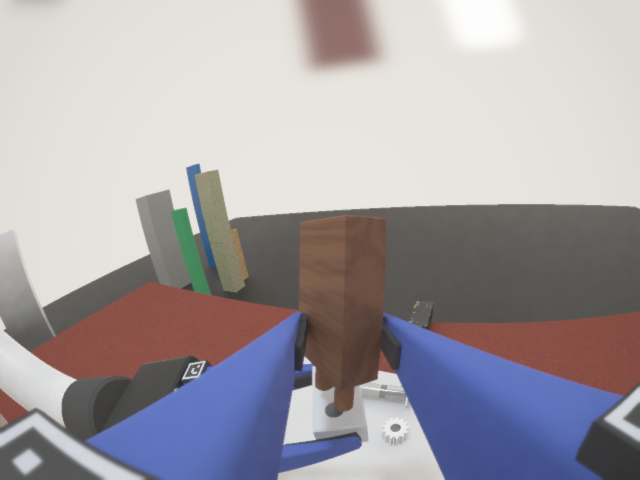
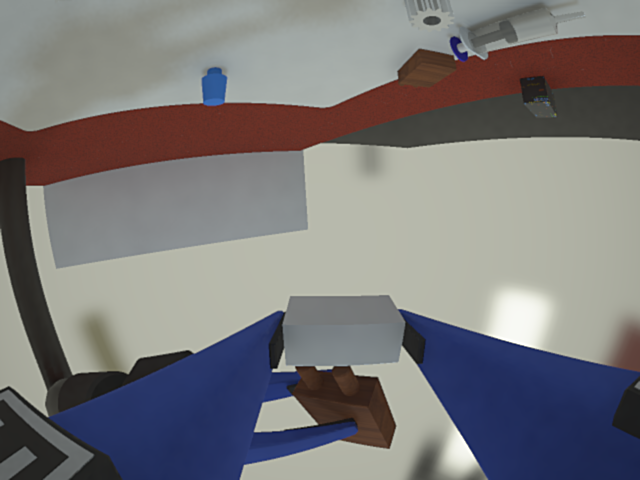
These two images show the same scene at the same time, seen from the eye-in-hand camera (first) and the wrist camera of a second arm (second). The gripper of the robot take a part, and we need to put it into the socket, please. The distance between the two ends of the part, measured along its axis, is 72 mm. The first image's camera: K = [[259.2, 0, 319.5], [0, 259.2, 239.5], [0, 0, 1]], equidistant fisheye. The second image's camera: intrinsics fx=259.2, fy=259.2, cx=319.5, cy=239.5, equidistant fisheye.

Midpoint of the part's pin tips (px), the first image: x=332, y=396
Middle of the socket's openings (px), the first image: x=333, y=394
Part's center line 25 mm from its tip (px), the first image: x=334, y=343
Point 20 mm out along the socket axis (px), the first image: x=326, y=367
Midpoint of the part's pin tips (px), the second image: x=321, y=366
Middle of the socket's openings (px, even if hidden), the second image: x=338, y=351
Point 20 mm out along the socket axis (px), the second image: x=337, y=388
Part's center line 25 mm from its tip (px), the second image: x=339, y=397
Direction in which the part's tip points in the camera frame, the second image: [-0.34, -0.87, -0.36]
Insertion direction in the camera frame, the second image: [0.00, -0.98, -0.21]
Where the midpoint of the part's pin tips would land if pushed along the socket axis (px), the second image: x=321, y=350
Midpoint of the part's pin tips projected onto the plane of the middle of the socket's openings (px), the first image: x=335, y=406
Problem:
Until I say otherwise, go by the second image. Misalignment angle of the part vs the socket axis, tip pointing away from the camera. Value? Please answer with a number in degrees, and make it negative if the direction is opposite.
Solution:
-11.8
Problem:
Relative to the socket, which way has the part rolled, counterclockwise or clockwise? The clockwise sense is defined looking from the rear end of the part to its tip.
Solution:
Counterclockwise
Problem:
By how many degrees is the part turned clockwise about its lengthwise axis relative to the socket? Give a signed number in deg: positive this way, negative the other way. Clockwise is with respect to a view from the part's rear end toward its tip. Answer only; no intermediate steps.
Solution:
-25.9
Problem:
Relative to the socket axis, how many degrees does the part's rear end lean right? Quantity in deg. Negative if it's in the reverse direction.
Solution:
+19.6
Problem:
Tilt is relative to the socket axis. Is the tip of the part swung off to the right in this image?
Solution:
No.
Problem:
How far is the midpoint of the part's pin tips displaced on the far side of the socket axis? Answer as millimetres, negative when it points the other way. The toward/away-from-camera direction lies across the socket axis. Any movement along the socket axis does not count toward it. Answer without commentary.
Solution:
+0.2
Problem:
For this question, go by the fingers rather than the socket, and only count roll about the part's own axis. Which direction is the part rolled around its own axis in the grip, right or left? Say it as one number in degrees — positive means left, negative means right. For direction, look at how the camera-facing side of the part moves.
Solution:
+25.9
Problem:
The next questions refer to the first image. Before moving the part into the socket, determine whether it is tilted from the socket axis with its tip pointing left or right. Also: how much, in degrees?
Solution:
12.6 deg left
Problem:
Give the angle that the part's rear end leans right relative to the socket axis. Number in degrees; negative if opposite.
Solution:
+12.6
